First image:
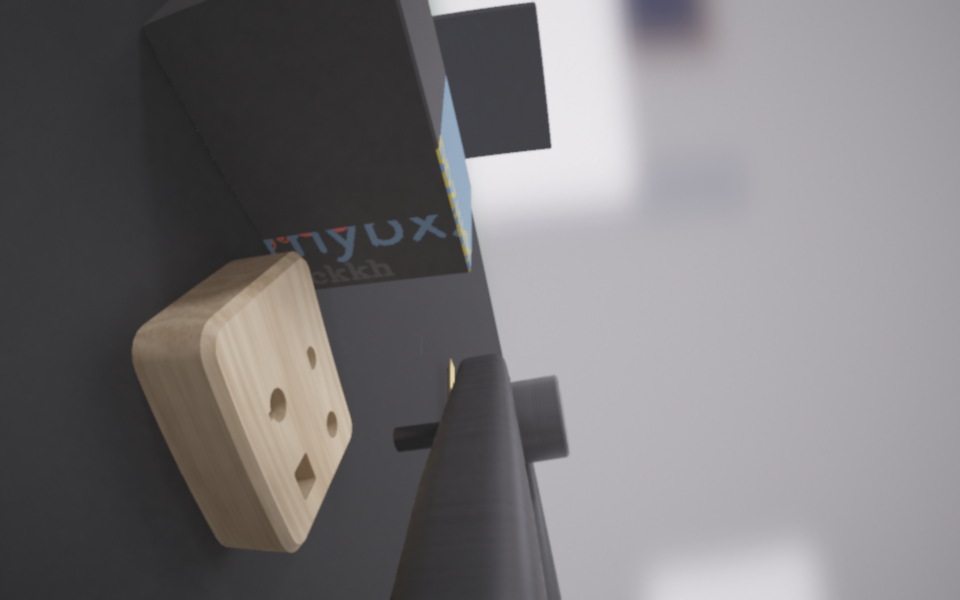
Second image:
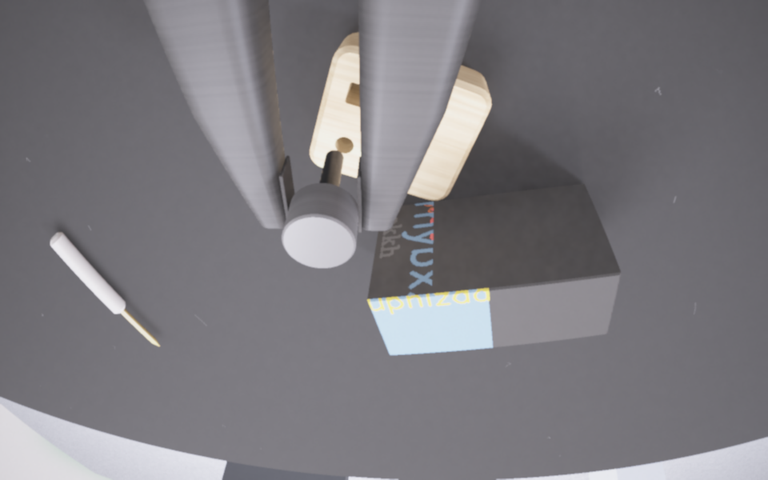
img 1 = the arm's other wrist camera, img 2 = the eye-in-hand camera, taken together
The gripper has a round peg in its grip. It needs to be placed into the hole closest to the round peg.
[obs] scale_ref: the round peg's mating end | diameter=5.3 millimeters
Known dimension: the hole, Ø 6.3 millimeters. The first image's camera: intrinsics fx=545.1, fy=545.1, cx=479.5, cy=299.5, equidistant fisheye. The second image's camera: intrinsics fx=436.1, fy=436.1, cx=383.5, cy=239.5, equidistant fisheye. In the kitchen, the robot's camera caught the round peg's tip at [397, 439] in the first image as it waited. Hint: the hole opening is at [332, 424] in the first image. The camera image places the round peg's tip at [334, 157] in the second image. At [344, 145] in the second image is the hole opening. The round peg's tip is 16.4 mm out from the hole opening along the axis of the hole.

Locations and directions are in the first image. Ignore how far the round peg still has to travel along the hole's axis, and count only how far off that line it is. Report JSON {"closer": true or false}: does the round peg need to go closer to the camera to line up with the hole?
{"closer": false}
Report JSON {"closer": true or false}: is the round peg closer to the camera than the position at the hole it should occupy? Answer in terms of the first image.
{"closer": true}
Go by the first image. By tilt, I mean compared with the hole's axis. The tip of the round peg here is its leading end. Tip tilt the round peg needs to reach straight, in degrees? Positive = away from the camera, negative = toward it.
-2.2°
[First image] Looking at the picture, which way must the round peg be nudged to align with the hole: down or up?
Up
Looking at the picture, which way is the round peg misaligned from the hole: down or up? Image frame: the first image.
Down
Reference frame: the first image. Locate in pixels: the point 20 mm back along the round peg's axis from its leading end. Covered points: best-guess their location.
[490, 427]
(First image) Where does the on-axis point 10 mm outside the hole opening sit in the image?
[373, 422]
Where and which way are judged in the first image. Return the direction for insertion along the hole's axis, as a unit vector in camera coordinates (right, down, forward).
[-0.99, 0.10, 0.12]
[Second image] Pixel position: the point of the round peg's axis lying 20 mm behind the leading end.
[326, 201]
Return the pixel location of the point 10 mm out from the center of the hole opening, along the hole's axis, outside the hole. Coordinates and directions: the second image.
[338, 161]
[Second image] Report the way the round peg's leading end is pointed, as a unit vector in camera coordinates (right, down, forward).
[0.02, -0.69, 0.72]
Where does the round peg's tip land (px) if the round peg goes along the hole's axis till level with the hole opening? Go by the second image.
[344, 131]
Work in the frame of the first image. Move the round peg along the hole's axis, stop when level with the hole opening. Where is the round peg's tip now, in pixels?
[326, 442]
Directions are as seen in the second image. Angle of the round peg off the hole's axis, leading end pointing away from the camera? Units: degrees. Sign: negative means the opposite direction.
-0.4
